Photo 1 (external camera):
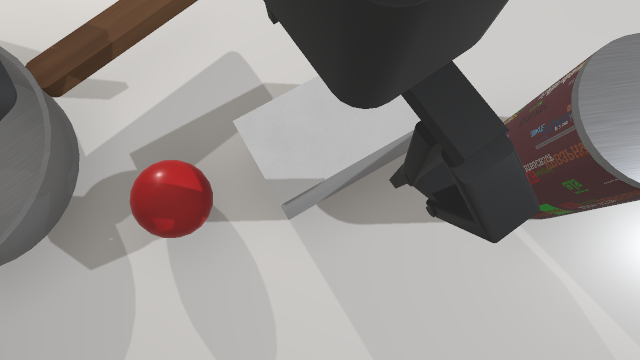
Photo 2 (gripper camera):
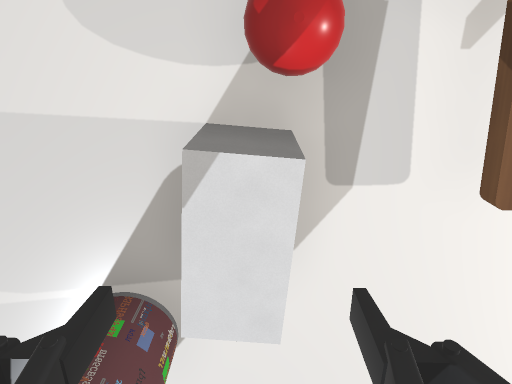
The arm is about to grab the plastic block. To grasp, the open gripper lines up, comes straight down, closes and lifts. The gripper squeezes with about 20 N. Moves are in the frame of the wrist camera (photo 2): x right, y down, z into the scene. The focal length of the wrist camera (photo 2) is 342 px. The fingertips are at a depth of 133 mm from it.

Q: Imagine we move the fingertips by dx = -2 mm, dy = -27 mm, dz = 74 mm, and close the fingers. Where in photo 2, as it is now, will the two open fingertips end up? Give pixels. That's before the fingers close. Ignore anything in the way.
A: (161, 218) and (313, 219)

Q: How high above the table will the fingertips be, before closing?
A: 24 mm

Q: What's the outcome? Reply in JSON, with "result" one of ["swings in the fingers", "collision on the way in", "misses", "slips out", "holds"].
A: {"result": "holds"}

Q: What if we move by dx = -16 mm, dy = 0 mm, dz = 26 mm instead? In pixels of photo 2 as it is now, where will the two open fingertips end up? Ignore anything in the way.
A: (103, 283) and (301, 285)

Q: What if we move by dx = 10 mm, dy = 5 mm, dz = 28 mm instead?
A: (160, 294) and (355, 295)

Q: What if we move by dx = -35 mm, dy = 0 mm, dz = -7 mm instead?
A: (12, 308) and (261, 310)

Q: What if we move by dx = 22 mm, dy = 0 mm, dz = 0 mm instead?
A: (170, 302) and (408, 304)

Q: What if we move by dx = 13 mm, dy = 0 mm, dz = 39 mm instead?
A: (171, 277) and (355, 278)

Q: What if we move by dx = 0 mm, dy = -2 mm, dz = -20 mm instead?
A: (88, 316) and (368, 318)

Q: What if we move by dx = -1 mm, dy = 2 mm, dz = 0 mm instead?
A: (112, 307) and (349, 309)
